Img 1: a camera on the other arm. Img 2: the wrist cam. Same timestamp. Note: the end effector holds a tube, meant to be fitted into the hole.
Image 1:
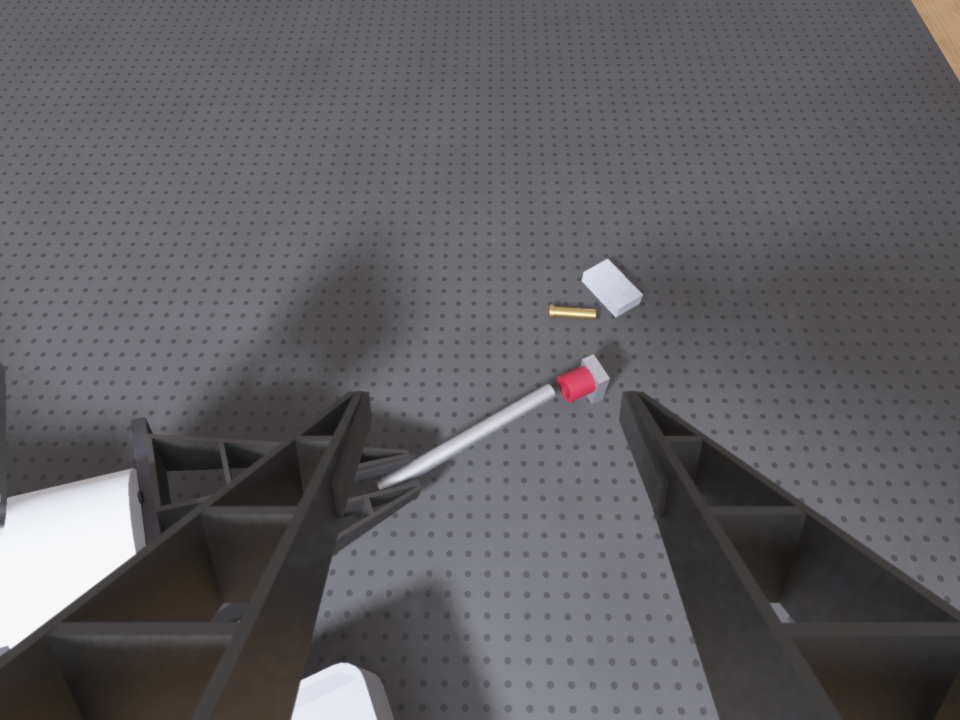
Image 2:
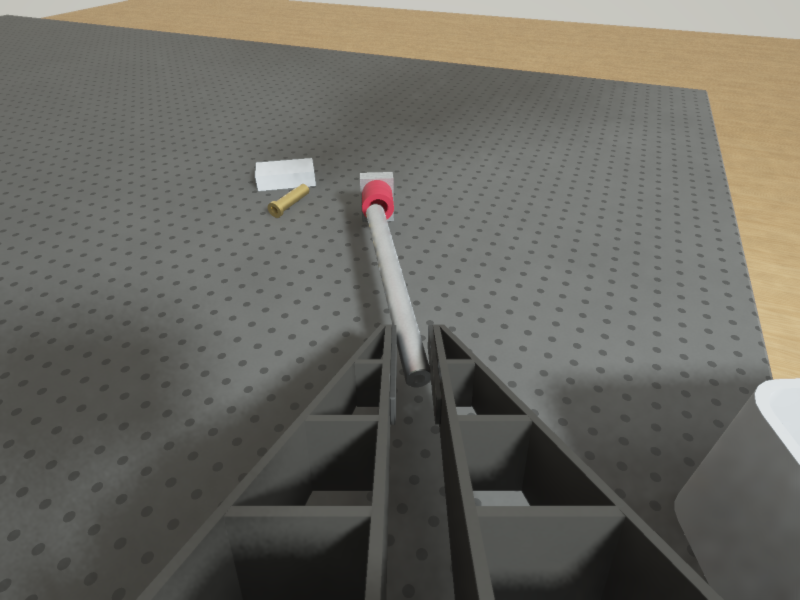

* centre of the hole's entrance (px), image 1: (564, 389)

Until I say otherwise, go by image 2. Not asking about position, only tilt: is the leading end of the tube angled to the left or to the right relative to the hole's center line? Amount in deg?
left, 6°
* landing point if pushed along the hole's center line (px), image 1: (563, 385)

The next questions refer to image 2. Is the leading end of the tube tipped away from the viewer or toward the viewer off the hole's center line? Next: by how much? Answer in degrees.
0°
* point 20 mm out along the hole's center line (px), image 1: (529, 405)
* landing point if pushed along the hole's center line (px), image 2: (374, 204)
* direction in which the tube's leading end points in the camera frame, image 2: [-0.17, -0.64, 0.75]
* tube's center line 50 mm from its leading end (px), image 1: (465, 439)
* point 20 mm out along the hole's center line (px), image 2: (379, 231)
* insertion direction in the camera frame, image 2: [-0.07, -0.64, 0.76]

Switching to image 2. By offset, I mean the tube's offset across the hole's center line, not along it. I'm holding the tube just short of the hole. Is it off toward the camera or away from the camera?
It's off toward the camera.

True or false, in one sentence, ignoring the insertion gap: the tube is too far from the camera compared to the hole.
False, it is not too far from the camera.
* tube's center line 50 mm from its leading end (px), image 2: (393, 281)
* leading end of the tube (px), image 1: (550, 390)
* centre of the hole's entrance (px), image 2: (378, 208)
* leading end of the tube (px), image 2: (375, 212)

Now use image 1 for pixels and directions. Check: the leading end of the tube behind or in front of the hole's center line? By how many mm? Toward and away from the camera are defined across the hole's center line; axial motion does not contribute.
in front, 1 mm

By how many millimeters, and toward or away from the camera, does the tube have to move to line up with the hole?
1 mm away from the camera.

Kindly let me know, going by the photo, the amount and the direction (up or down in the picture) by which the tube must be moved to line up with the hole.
Down, 2 mm
